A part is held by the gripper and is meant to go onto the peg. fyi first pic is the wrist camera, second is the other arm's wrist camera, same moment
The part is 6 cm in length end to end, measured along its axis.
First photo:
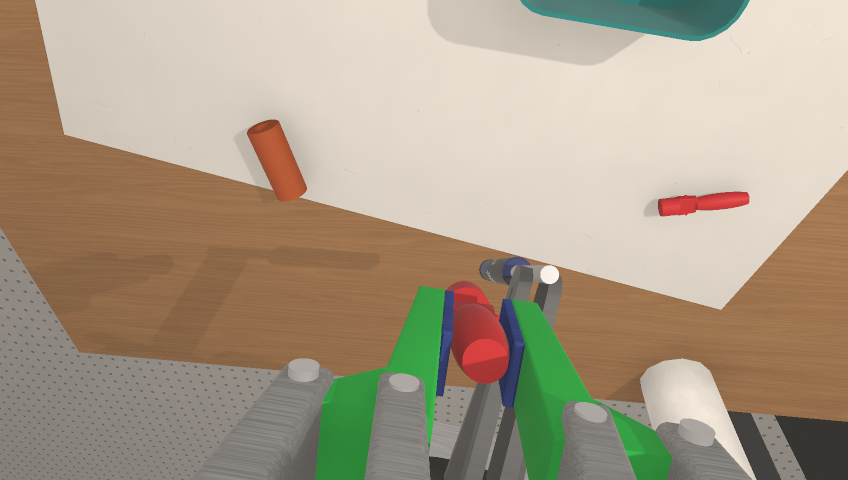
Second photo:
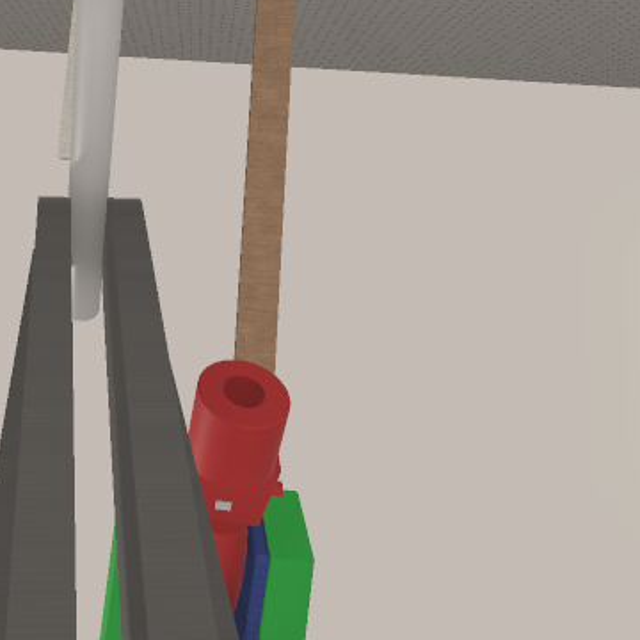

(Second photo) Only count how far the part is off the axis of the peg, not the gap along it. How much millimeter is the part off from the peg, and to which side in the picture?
26.6 mm to the right

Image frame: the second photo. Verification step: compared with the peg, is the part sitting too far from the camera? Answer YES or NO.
NO

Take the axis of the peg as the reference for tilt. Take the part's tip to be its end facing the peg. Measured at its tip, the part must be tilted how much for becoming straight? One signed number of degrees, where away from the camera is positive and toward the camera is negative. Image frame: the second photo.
-7°

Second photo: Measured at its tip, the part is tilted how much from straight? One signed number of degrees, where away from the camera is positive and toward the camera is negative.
+7°
